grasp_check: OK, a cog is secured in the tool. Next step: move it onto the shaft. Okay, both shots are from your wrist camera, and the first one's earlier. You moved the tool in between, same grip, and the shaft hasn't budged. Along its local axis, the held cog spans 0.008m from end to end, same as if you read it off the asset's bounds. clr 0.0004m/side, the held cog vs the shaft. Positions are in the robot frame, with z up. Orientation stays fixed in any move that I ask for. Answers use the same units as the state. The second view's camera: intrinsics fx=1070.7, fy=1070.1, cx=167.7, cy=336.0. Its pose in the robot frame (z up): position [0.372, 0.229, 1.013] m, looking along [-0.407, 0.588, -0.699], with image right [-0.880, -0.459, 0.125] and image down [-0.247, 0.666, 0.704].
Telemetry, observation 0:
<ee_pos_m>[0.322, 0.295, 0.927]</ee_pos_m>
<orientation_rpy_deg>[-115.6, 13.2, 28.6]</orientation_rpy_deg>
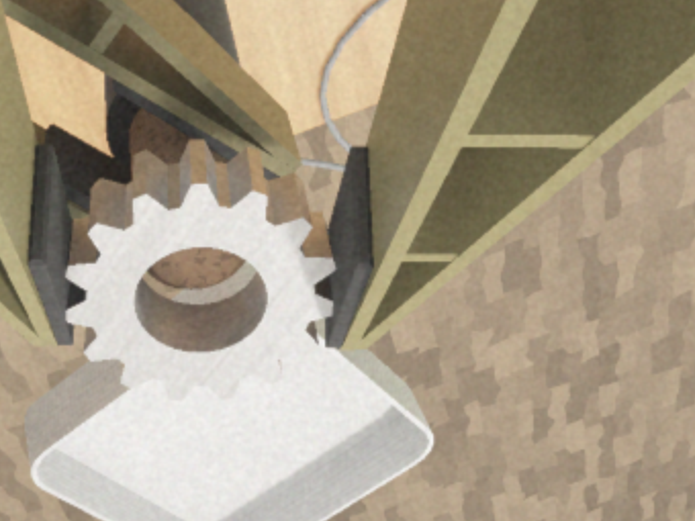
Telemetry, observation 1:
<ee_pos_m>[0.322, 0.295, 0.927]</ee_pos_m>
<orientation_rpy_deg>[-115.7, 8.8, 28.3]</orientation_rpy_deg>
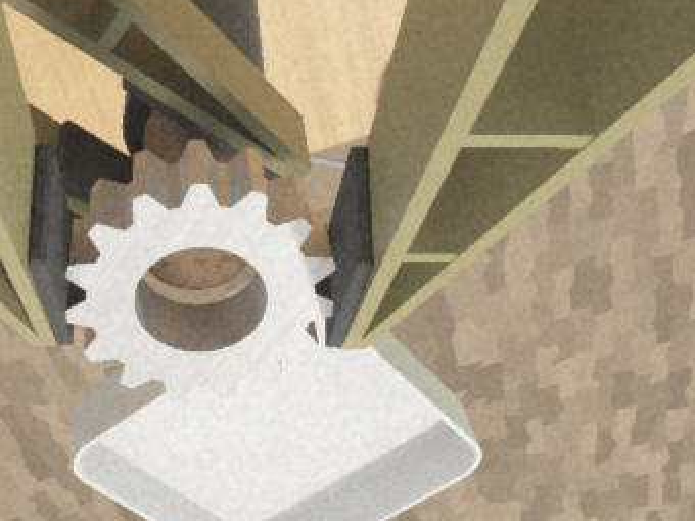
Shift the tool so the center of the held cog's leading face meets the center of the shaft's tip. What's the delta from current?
[0.000, 0.000, -0.001]
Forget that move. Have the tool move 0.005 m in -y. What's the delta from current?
[0.000, -0.005, 0.000]
